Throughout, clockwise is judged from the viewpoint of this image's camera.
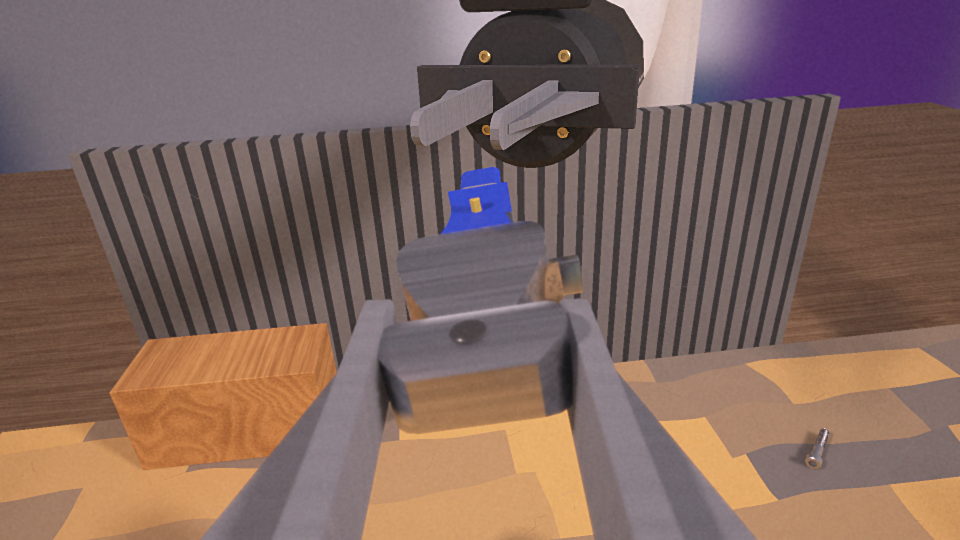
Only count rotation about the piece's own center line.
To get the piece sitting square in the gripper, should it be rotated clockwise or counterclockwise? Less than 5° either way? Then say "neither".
Clockwise
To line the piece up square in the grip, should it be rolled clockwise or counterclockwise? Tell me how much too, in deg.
10.0° clockwise
